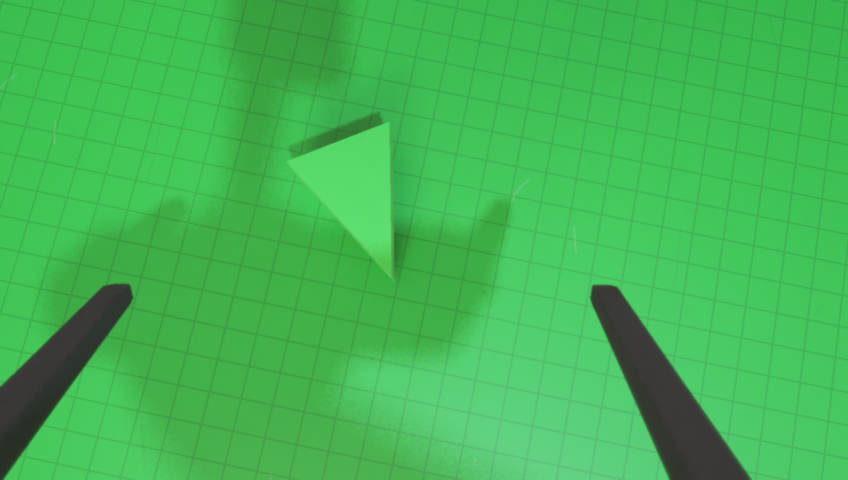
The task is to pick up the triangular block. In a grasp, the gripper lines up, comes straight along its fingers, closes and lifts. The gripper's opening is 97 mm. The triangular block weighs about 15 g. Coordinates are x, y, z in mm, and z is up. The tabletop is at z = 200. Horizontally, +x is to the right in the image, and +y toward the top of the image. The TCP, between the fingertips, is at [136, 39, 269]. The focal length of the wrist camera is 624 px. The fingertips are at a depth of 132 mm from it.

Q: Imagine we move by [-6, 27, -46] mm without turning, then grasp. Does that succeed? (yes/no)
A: yes

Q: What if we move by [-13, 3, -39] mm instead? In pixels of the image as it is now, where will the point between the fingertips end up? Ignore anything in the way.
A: [328, 287]

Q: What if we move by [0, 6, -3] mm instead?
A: [364, 264]

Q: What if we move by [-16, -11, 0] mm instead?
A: [287, 346]

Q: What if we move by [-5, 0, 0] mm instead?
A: [337, 291]

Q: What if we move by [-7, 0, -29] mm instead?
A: [346, 298]

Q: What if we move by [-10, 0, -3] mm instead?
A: [317, 292]

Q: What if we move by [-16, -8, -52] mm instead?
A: [323, 330]
